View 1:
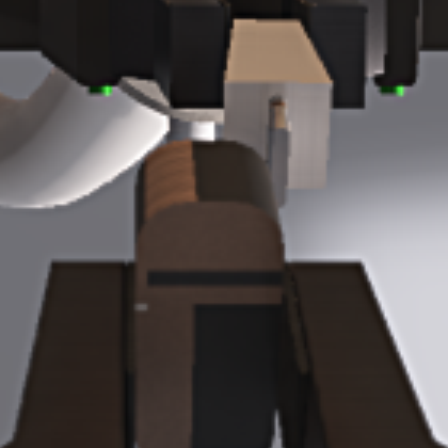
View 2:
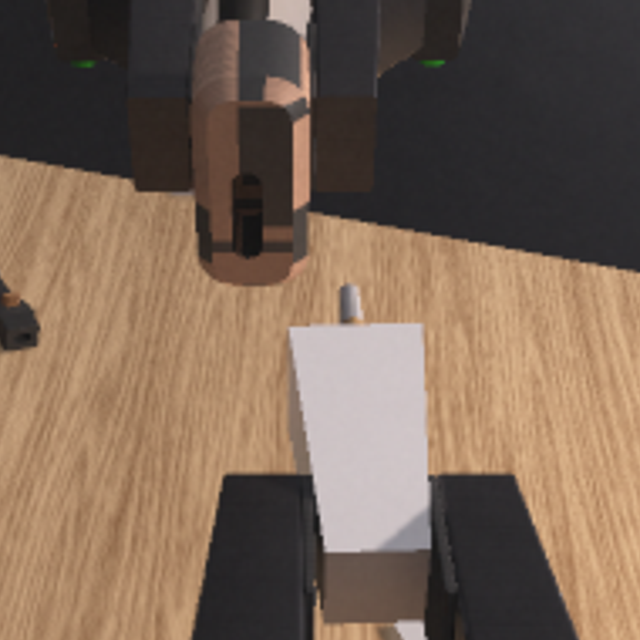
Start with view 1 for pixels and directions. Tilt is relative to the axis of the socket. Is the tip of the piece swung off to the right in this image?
No.
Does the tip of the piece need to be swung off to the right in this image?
Yes.
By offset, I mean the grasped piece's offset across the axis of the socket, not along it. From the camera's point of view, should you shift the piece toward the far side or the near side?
The near side
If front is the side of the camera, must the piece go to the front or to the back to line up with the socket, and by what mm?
To the front, 5.8 mm.
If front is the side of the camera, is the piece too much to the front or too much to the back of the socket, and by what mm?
Too much to the back, 5.8 mm.
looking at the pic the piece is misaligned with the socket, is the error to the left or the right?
to the right
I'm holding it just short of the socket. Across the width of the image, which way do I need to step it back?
To the left.
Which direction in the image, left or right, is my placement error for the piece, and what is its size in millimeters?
Right, 11.8 mm
